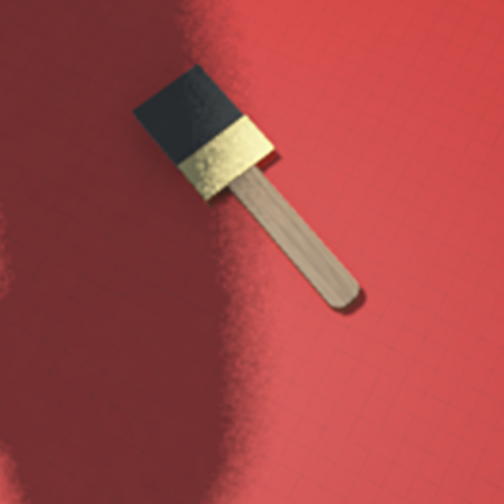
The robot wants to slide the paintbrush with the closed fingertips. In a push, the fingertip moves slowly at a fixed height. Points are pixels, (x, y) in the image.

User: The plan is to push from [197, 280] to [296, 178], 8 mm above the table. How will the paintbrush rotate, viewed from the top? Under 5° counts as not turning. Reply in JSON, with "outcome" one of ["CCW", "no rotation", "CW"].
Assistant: {"outcome": "CCW"}
